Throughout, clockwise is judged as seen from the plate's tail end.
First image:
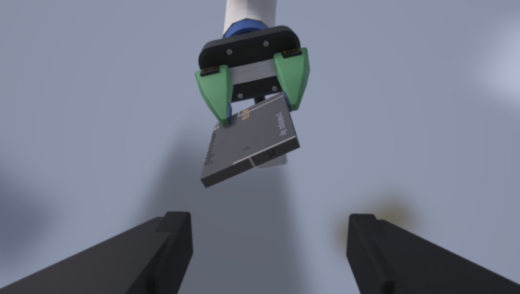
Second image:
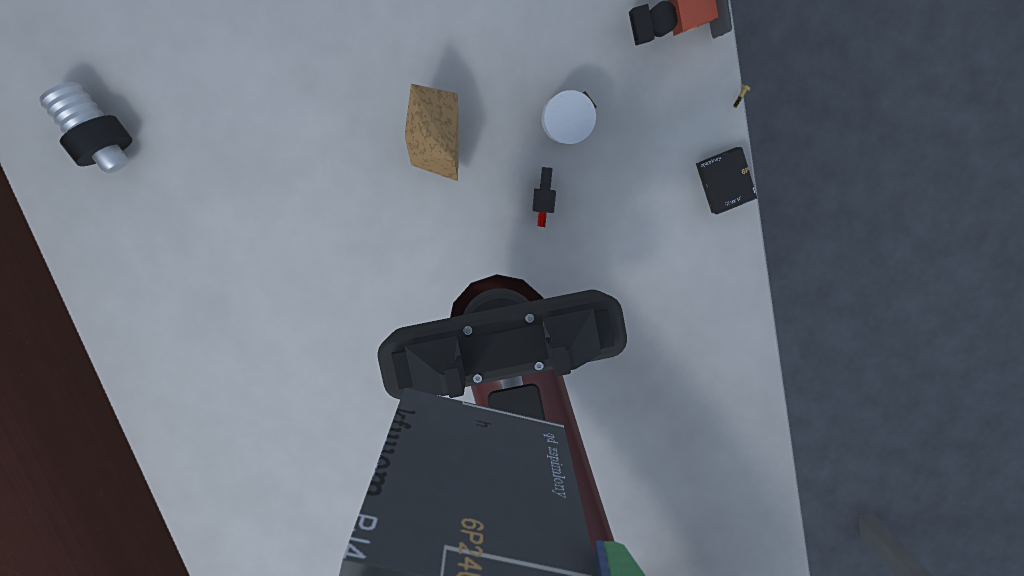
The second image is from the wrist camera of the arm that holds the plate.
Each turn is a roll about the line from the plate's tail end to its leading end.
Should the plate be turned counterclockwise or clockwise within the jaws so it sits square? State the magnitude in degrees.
Counterclockwise, 14°
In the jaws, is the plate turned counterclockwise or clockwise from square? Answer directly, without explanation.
Clockwise
